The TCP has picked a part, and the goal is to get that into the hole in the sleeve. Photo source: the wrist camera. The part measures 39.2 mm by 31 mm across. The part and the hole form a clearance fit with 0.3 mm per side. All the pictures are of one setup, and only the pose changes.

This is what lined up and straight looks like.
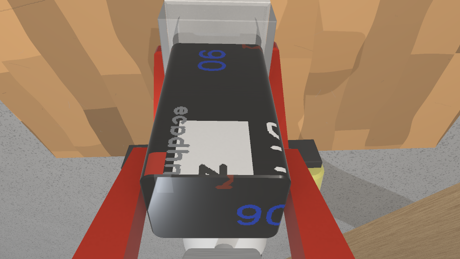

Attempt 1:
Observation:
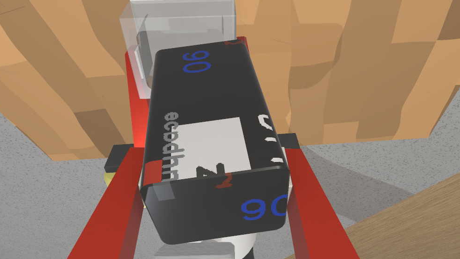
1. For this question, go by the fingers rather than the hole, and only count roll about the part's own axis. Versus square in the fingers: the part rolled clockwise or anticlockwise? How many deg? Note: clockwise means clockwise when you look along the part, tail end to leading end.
6° anticlockwise
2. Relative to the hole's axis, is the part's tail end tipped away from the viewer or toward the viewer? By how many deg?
1° toward
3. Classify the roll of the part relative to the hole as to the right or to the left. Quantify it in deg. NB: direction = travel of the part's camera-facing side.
4° left
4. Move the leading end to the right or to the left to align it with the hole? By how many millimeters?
10.6 mm left
